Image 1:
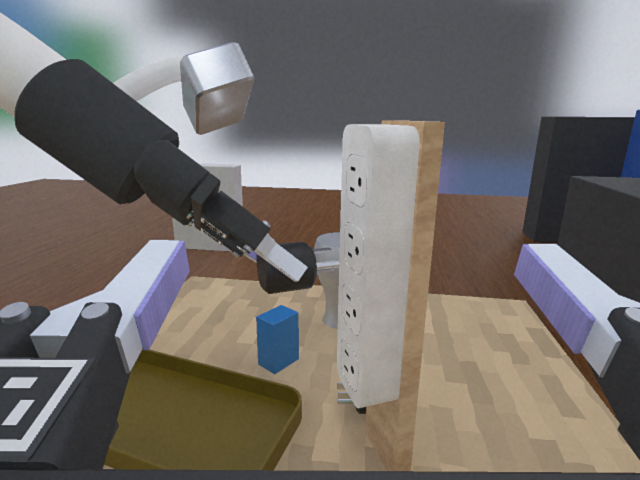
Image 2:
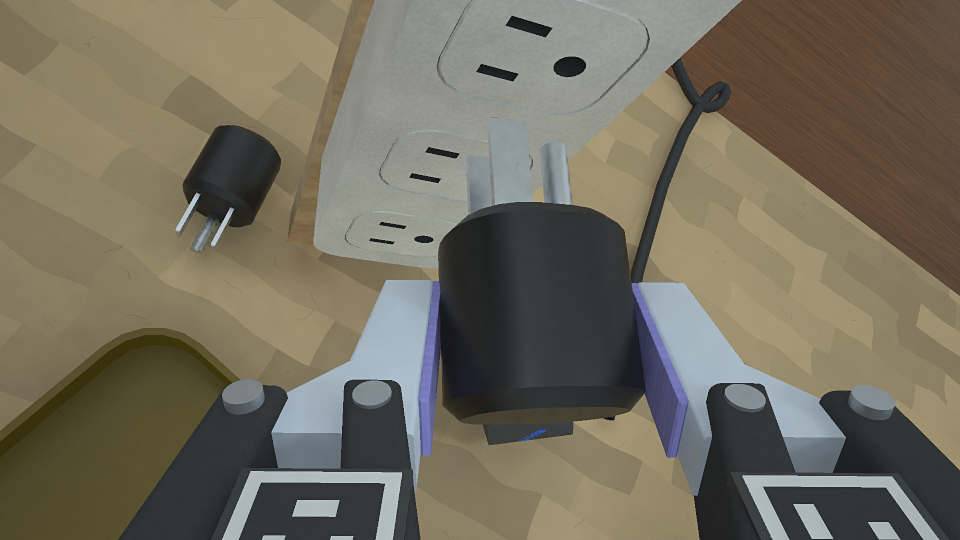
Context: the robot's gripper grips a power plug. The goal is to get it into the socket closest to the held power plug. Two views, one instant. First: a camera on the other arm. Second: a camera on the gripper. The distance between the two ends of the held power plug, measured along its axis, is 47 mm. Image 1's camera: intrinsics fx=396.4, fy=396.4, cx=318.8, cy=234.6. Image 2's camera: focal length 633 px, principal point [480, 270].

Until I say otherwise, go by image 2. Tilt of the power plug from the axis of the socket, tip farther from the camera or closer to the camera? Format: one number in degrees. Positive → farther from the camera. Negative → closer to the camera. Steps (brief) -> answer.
Tip at [521, 142]
30 mm back along its center line: [535, 307]
If it were straight, that would be at [524, 307]
The difference has a component of 1.1 px farther from the camera
At about 1.75 px/mm, that's 1.1 / 1.75 = 0.6 mm
Its rear end leans asin(0.6 / 30) = 1° that way, so its tip points closer to the camera
So: -1
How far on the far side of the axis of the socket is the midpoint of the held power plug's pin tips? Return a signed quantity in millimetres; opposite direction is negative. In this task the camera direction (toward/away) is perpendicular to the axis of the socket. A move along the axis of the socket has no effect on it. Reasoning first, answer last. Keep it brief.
Image 2: tip at [521, 142], socket at [539, 58]
Image 1: tip at [334, 261], socket at [353, 248]
Let g be the gap along the axis, d the offset away from image 2's camera, and s the offset to the right in image 2
s ≈ -3.4 mm
In image 2 it looks 13.8 mm out along the axis: 0.79 g + 0.62 d + 0.01 s = 13.8
In image 1 it looks 7.1 mm across the axis (down is positive): 0.99 d - 0.12 s = 7.1
Solving: g = 12.2 mm, d = 6.8 mm
So: 6.8
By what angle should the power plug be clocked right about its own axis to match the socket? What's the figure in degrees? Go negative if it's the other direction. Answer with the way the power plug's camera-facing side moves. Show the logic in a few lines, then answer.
Across its tip, its midline runs from [477, 137] to [564, 147]
Matched to the socket, that would run from [478, 135] to [562, 149]
So it's rolled about 5° left
So: 5
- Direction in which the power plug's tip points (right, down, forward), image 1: [0.93, -0.09, 0.35]
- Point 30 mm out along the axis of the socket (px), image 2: [544, 218]
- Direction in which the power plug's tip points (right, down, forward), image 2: [-0.05, -0.95, 0.32]
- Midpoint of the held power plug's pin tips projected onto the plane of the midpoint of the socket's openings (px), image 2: [520, 83]
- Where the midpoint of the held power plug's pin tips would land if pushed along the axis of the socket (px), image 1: [352, 259]
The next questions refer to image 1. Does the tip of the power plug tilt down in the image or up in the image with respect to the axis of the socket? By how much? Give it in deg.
1° up
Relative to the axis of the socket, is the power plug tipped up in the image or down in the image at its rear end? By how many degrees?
1° down
